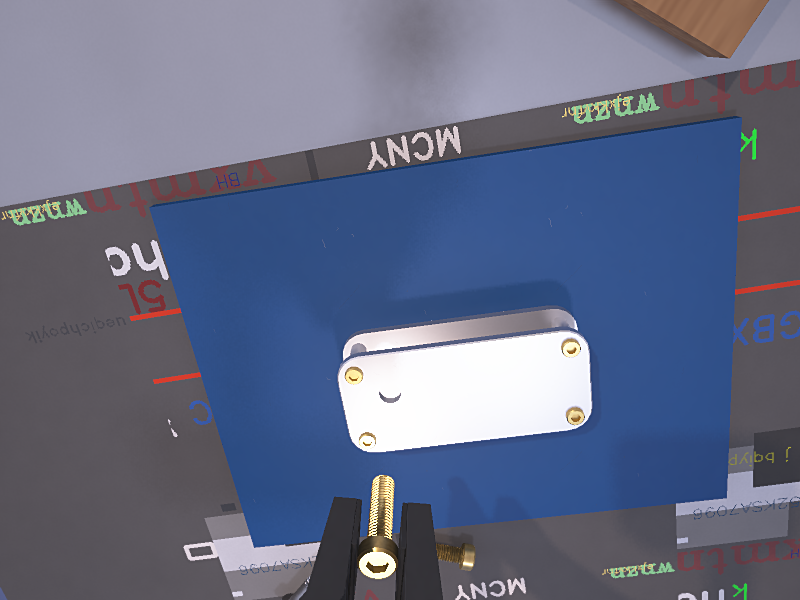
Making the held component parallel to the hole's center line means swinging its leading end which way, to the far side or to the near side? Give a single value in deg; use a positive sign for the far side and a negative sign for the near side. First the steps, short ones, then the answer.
If it were straight, the held component would be seen about 38° from end-on
It's seen about 41° from end-on
Its back end leans 41 - 38 = 3° to the far side, so its leading end points to the near side
So: 3
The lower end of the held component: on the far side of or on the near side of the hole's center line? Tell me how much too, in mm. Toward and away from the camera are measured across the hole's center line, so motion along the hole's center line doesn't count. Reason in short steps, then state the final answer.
Leading end at x=383, y=483, hole at x=390, y=393
Gap along the axis ≈ 31.3 mm
Pushed straight in, it lands at x=388, y=417
Its miss has a component of 23.7 px to the far side
Scale that way ≈ 2.85 px/mm
Offset = 23.7 / 2.85 = 8.3 mm
So: far side, 8.3 mm
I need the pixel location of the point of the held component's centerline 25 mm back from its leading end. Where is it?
x=377, y=558
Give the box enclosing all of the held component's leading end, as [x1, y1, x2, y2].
[372, 474, 394, 491]
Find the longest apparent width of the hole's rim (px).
22 px
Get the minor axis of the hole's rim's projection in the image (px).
19 px
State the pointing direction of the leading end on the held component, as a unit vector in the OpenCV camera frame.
[0.03, -0.42, 0.91]
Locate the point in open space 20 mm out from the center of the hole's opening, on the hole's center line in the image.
x=387, y=431
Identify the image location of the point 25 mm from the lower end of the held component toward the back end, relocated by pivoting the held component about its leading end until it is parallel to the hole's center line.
x=377, y=554
